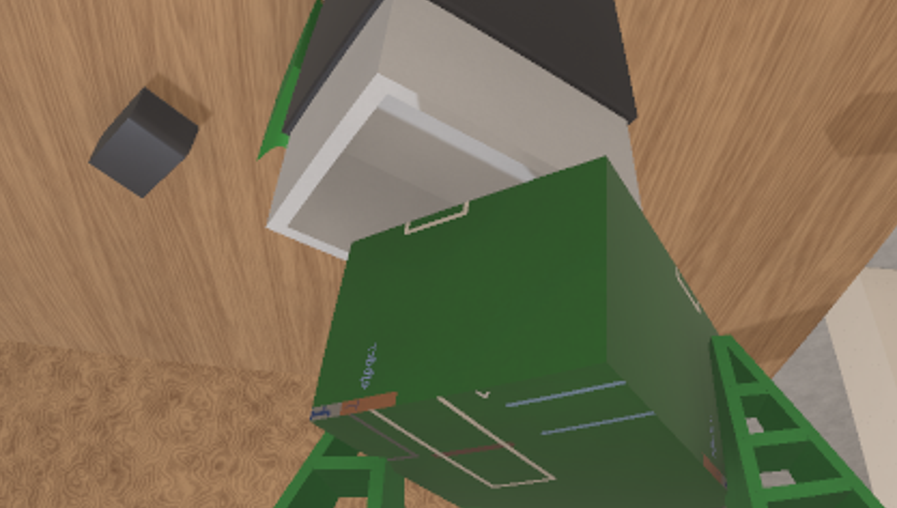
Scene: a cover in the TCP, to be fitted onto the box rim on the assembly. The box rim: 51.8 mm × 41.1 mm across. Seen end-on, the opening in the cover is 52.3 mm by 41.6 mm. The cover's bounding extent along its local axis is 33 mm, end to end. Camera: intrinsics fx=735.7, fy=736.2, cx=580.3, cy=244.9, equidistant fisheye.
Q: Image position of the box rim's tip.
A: (449, 220)
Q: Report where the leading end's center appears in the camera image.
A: (554, 298)
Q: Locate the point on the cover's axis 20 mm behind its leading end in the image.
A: (549, 400)
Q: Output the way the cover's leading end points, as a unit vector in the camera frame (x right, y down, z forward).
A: [0.02, -0.78, 0.62]
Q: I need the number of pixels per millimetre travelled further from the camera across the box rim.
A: 3.8
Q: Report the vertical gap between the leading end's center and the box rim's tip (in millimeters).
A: 8.5
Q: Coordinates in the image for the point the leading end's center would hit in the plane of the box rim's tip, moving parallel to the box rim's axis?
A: (551, 259)
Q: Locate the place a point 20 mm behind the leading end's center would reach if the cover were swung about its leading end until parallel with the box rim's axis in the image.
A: (560, 400)
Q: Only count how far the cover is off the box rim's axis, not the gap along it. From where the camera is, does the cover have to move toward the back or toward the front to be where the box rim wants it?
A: front
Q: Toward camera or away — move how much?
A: 11.2 mm toward the camera.
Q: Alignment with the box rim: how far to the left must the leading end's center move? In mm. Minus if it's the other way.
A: 17.9
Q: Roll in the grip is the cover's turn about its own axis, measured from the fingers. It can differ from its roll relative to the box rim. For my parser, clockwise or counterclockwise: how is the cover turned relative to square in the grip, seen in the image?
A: counterclockwise
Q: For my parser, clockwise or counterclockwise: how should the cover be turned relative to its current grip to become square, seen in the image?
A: clockwise
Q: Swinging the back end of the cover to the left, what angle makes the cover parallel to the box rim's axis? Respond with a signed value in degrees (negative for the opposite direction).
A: -5
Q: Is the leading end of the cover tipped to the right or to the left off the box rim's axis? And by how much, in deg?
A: 5° right
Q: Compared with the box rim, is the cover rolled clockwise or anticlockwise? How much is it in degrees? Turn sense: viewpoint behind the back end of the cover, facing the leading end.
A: 23° clockwise
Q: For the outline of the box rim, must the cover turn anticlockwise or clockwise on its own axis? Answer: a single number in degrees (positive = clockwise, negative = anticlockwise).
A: -23
